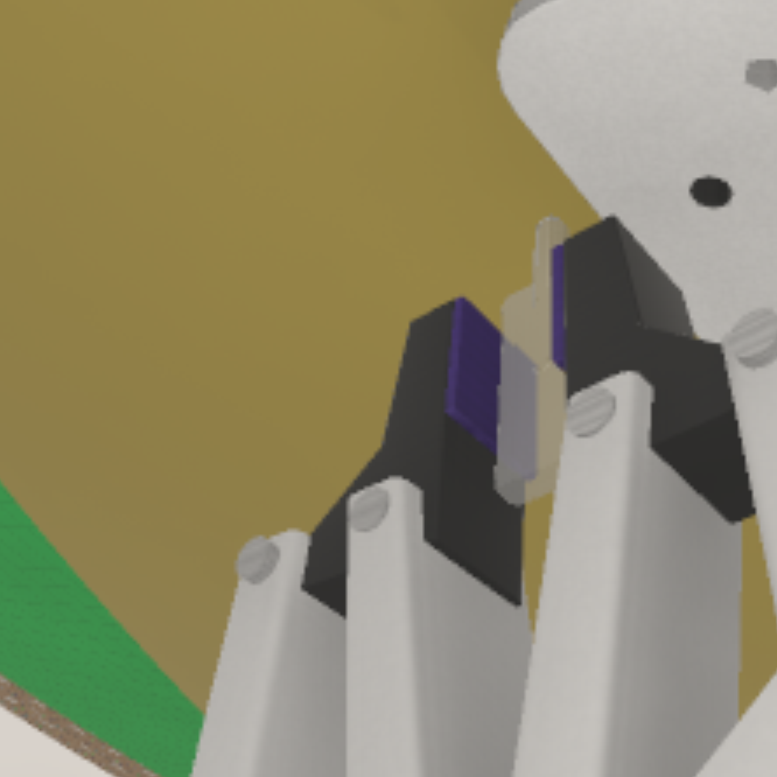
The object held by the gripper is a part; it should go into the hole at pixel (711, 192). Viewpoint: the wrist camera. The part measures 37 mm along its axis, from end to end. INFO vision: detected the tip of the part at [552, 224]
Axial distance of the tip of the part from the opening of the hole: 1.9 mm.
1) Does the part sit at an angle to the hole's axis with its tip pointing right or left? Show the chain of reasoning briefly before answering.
Tip at [552, 224]
30 mm back along its center line: [552, 422]
If it were straight, that would be at [487, 437]
The difference has a component of 60.1 px right
At about 10.21 px/mm, that's 60.1 / 10.21 = 5.9 mm
Its tail end leans asin(5.9 / 30) = 11° that way, so its tip points left
Answer: left
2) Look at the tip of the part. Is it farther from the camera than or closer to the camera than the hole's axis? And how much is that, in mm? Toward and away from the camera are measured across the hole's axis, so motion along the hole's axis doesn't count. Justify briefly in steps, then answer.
Tip at [552, 224], hole at [711, 192]
Gap along the axis ≈ 1.9 mm
Pushed straight in, it lands at [555, 212]
Its miss has a component of 55.3 px farther from the camera
Scale that way ≈ 6.16 px/mm
Offset = 55.3 / 6.16 = 9.0 mm
Answer: 9.0 mm farther
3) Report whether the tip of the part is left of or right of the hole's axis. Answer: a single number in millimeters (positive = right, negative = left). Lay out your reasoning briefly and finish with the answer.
Tip at [552, 224], hole at [711, 192]
Gap along the axis ≈ 1.9 mm
Pushed straight in, it lands at [555, 212]
Its miss has a component of 146.8 px left
Scale that way ≈ 8.8 px/mm
Offset = 146.8 / 8.8 = 16.7 mm
Answer: -16.7
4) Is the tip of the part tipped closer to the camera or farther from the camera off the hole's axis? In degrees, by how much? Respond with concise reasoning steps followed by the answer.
If it were straight, the part would be seen about 48° from end-on
It's seen about 40° from end-on
Its tail end leans 48 - 40 = 8° closer to the camera, so its tip points farther from the camera
Answer: 8° farther
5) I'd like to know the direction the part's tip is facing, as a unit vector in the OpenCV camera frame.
[0.00, -0.59, 0.81]
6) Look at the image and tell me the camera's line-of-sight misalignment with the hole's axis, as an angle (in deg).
44
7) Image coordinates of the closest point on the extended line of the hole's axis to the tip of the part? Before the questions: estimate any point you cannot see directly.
[709, 204]
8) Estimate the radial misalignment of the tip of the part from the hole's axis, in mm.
18.9
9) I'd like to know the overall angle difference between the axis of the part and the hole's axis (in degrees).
14
